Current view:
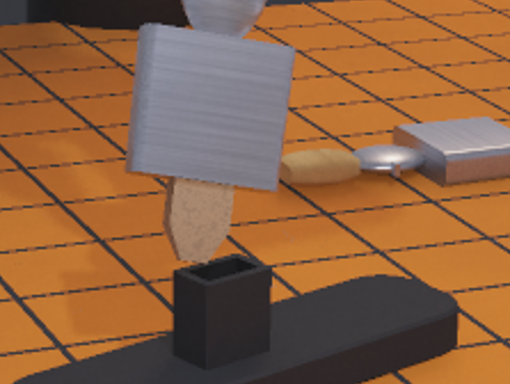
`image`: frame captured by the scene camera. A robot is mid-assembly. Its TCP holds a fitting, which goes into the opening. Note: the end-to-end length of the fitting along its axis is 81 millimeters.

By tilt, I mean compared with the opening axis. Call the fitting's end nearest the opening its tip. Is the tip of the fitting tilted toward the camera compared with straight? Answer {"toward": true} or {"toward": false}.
{"toward": true}
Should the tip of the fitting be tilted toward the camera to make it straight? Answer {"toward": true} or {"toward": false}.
{"toward": false}
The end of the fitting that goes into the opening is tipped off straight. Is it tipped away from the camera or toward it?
toward
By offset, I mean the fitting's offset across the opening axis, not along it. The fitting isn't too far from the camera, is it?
No, it isn't.
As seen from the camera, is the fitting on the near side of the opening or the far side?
near
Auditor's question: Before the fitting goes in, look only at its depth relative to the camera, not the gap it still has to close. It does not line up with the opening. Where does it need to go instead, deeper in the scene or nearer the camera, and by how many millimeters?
Deeper in the scene, 5.4 mm
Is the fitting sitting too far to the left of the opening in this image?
Yes
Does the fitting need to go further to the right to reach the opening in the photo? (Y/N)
Y
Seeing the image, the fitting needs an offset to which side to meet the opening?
The right
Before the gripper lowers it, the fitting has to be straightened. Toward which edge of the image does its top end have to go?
Left
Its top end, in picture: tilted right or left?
right
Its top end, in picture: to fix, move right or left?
left
